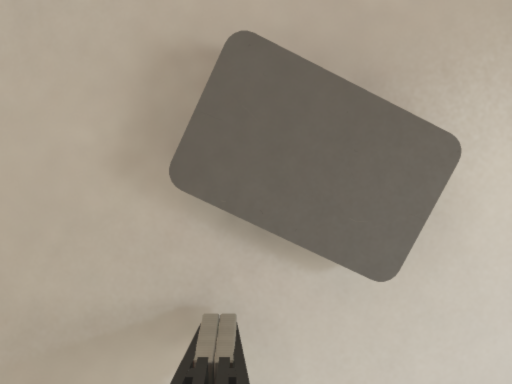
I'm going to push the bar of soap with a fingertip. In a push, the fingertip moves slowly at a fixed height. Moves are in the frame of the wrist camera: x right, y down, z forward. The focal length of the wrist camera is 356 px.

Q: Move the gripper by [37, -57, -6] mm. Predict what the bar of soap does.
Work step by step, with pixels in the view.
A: The push goes from [220, 333] to [322, 177].
In the view, it goes mostly up.
The center of mass is at [309, 160].
The push's line passes right of the center of mass.
Pushing up, right of the center of mass, turns it counterclockwise.
Answer: It slides, and turns counterclockwise by about 20° (seen from above).
